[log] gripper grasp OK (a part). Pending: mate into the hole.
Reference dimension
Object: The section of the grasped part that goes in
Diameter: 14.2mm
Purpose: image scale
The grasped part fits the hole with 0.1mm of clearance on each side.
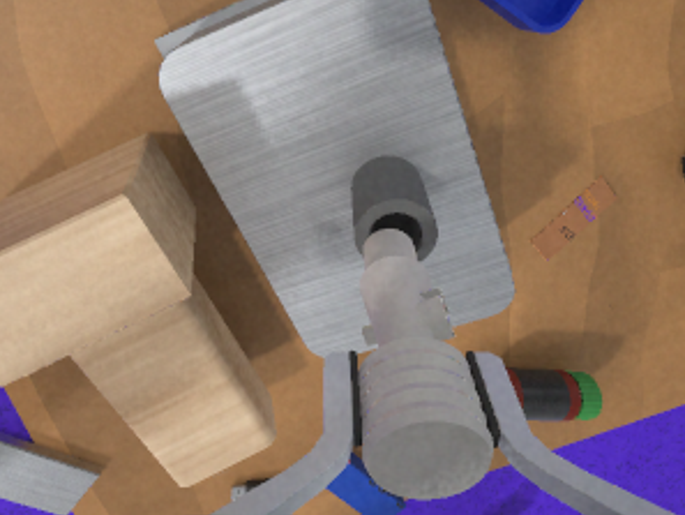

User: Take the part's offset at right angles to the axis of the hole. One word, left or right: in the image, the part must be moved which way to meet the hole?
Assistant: right
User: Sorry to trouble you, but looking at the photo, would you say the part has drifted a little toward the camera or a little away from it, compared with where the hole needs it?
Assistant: away
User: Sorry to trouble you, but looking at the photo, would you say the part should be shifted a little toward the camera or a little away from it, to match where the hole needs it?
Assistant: toward
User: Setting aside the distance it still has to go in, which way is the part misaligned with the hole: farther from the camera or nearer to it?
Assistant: Farther
